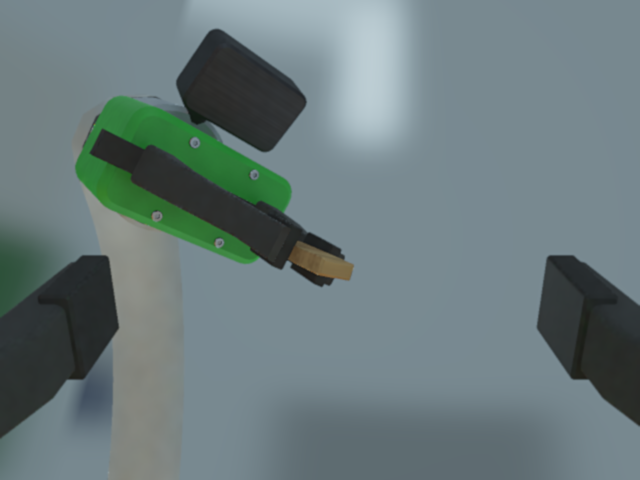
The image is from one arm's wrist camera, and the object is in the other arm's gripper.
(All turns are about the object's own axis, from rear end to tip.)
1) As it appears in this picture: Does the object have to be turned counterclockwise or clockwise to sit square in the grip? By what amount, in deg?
Clockwise, 11°

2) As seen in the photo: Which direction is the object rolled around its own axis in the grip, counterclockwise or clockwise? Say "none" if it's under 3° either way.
Counterclockwise
